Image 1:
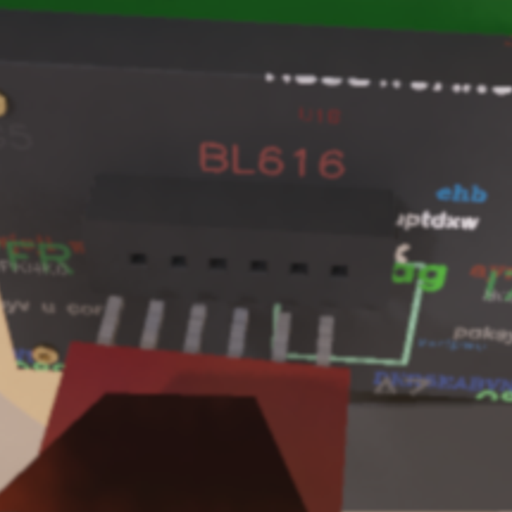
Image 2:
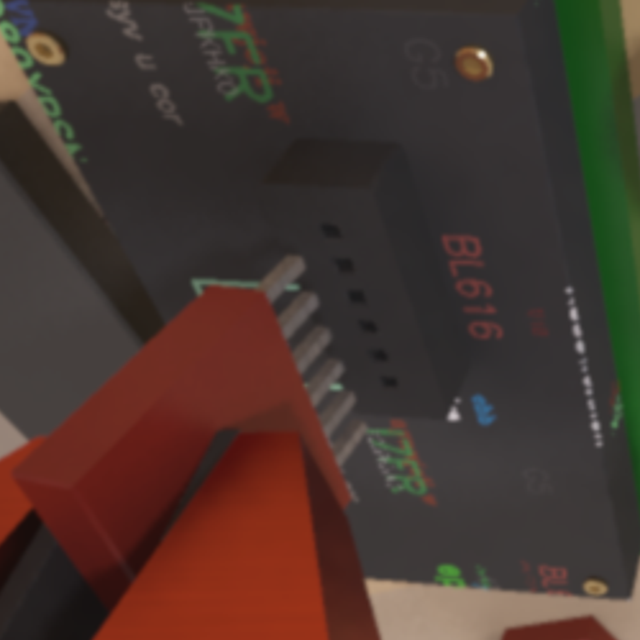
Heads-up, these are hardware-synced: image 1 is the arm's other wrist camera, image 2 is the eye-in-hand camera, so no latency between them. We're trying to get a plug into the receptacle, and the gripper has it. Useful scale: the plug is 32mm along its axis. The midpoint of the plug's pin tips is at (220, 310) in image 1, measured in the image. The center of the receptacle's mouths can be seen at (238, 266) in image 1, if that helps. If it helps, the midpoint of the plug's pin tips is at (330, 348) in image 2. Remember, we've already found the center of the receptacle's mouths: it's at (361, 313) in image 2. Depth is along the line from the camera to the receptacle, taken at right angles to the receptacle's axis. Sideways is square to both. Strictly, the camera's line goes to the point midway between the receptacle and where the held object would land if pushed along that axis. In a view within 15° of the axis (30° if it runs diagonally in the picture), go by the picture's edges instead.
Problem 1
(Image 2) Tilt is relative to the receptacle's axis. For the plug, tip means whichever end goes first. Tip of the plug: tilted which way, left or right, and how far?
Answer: 8° to the right
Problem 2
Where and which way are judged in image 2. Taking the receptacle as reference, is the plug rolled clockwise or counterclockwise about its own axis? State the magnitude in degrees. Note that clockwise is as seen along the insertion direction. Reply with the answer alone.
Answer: 1° counterclockwise
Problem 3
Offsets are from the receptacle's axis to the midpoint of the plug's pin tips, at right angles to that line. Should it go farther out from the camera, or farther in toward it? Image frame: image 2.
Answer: Farther out from the camera, 1 mm.
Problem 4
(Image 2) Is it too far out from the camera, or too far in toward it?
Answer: Too far in toward the camera, 1 mm.
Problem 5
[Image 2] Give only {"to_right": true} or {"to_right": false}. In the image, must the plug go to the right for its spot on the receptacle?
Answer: {"to_right": true}
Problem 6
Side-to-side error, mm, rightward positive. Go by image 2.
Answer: -1 mm
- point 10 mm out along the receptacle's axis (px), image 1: (231, 328)
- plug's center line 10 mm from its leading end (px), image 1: (207, 384)
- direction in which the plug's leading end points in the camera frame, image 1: [0.11, -0.74, 0.66]
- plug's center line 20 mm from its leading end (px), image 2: (212, 488)
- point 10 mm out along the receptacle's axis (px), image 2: (324, 376)
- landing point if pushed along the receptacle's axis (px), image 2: (357, 304)
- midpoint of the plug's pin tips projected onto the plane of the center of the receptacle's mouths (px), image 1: (226, 266)
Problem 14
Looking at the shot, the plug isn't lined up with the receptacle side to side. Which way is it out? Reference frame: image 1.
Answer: Left
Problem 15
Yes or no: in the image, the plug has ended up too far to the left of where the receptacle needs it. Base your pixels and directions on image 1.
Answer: Yes
